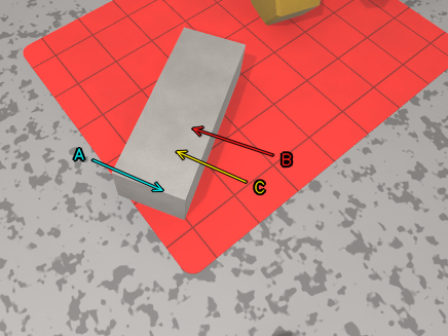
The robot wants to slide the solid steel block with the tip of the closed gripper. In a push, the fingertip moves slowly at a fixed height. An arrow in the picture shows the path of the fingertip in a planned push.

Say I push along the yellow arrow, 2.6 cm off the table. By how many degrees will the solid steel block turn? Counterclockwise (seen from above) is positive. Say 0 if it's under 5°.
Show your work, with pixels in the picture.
The push goes from [245, 181] to [177, 151].
In the picture, it goes mostly left.
The center of mass is at [184, 117].
The push's line passes below the center of mass.
Pushing left, below the center of mass, turns it clockwise.
Answer: -34
